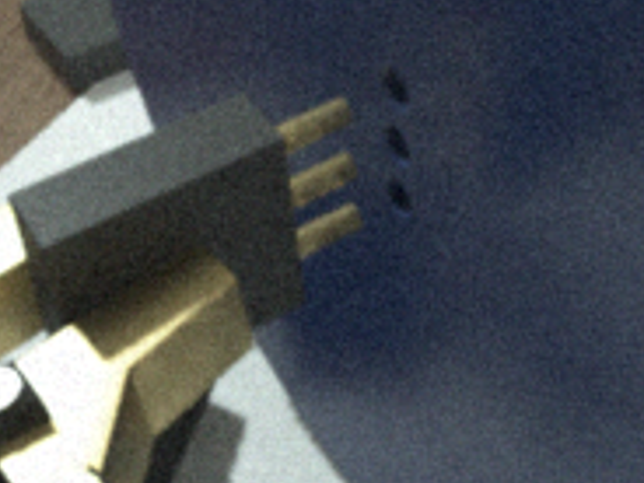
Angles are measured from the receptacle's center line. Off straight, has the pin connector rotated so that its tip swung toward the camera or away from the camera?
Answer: Toward the camera
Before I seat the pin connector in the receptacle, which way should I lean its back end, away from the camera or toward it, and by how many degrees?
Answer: Toward the camera, by 4 degrees.
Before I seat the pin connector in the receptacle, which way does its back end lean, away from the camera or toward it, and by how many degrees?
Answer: Away from the camera, by 4 degrees.
